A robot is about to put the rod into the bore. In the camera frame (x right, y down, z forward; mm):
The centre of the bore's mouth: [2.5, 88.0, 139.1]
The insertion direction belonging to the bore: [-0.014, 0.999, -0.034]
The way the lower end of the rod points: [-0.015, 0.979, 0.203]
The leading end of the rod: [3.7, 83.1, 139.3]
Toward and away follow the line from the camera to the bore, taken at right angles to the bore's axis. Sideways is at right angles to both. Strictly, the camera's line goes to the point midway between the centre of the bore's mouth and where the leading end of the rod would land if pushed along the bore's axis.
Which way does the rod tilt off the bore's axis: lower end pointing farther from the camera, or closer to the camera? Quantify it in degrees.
farther, 14°
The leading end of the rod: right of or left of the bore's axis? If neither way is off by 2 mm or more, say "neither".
neither
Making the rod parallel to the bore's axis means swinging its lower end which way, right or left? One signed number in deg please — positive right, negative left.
0
